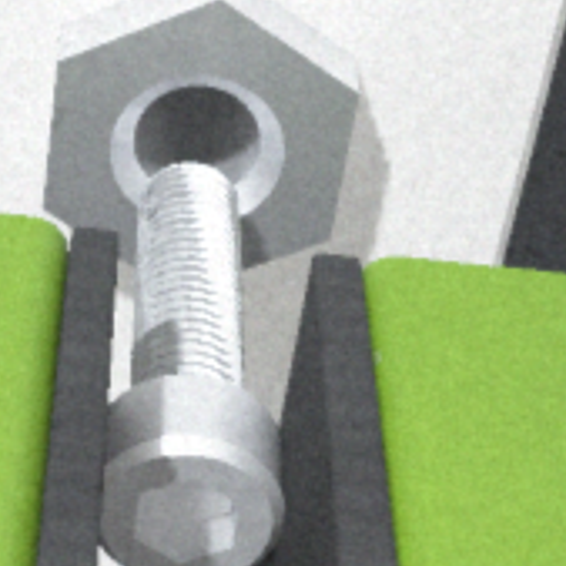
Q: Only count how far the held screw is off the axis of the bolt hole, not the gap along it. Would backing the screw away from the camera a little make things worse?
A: Yes
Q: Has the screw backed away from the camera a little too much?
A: Yes
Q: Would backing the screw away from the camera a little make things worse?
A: Yes
